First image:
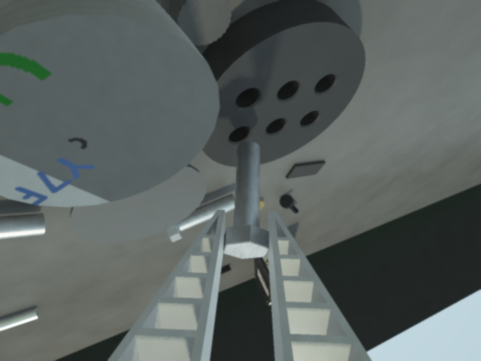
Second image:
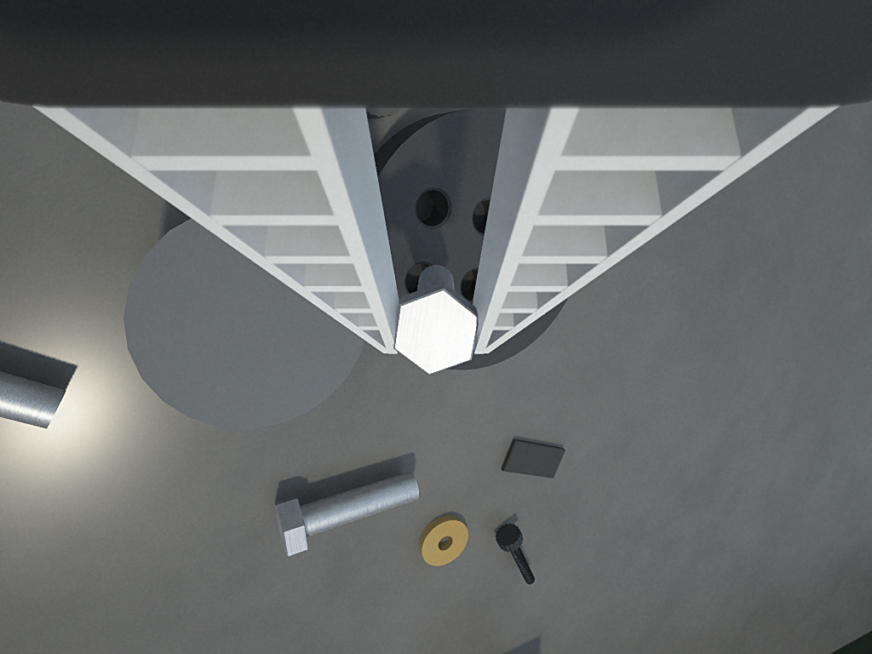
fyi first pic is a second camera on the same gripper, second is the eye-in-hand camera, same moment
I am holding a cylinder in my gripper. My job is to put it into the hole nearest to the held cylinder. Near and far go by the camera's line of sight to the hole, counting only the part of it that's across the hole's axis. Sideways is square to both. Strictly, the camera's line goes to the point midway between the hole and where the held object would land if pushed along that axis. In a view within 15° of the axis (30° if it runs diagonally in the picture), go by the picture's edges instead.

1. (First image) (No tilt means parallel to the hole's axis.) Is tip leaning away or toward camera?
away
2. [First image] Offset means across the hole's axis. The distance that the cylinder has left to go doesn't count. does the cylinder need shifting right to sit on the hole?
no
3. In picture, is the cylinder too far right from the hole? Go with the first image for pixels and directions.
Yes
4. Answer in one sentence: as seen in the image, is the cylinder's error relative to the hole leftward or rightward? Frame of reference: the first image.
Its error is rightward.
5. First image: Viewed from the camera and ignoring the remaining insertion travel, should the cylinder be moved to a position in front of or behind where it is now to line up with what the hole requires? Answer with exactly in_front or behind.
behind
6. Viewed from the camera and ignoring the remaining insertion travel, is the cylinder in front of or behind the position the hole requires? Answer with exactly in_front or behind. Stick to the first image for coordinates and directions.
in_front
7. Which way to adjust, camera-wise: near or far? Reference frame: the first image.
Far.
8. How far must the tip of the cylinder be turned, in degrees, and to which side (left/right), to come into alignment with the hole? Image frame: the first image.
25 degrees, left
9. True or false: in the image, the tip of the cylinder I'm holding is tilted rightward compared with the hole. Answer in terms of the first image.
True
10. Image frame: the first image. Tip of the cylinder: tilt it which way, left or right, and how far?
25° to the left
